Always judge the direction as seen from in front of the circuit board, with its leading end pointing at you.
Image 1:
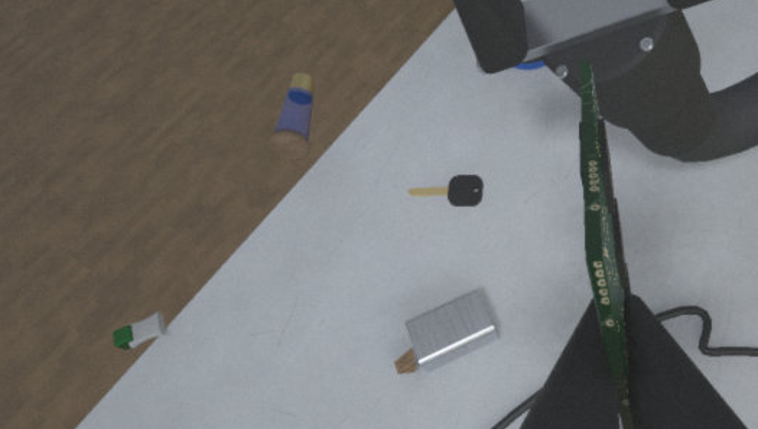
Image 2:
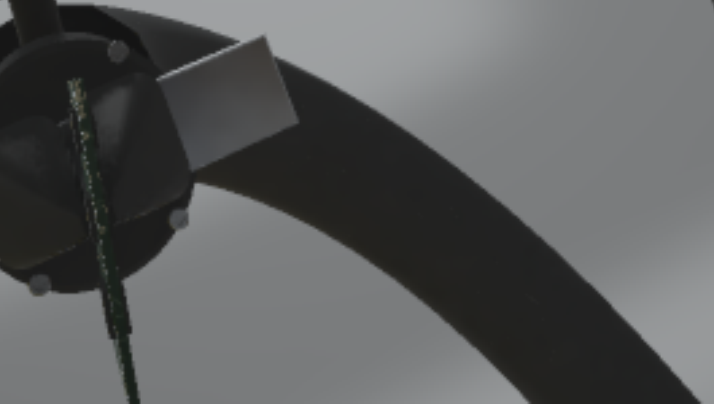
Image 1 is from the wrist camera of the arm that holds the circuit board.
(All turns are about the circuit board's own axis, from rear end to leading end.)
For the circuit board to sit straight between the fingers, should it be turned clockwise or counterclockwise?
counterclockwise
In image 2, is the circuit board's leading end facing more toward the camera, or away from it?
toward
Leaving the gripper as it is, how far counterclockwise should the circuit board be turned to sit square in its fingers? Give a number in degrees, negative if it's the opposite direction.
+10
